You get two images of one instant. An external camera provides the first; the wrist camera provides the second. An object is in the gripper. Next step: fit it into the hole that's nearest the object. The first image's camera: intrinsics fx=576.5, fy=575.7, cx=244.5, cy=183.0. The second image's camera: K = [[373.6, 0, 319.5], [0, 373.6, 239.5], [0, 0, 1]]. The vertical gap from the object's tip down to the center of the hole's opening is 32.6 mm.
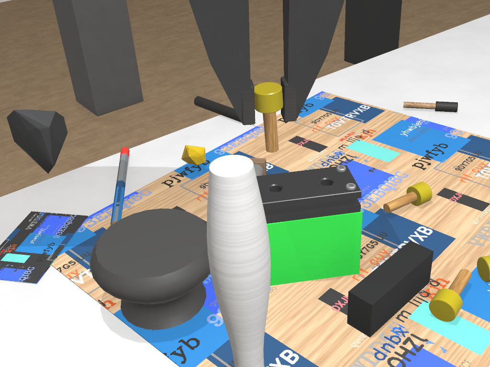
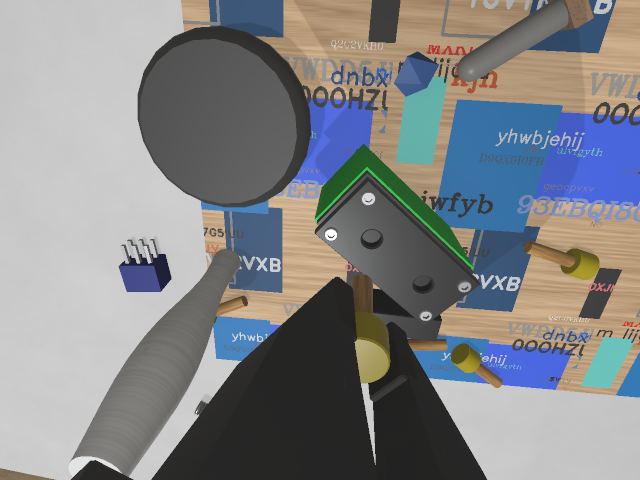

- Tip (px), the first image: x=272, y=149
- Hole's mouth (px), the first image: x=275, y=188
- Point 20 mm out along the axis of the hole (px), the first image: x=274, y=162
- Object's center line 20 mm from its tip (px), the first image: x=270, y=120
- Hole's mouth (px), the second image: x=371, y=239
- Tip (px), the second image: x=362, y=283
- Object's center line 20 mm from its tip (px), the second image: x=361, y=315
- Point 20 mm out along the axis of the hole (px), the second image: x=374, y=260
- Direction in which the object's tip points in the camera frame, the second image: [0.12, -0.43, 0.90]
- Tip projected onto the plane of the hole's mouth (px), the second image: x=360, y=245
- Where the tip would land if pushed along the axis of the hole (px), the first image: x=274, y=193
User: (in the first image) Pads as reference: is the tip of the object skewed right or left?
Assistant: Right
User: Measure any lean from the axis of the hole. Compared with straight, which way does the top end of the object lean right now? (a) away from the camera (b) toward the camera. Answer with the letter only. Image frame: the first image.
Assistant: b
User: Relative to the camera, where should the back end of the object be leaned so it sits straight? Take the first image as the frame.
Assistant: Away from the camera
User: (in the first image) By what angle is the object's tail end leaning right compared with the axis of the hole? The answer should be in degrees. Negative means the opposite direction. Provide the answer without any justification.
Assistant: -2
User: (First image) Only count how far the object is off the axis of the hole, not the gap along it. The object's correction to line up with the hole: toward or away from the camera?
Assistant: Away
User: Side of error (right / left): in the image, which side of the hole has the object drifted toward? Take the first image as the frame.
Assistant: Left
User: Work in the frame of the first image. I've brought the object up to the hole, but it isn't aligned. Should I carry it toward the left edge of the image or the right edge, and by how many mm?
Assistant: The right edge, 0.8 mm
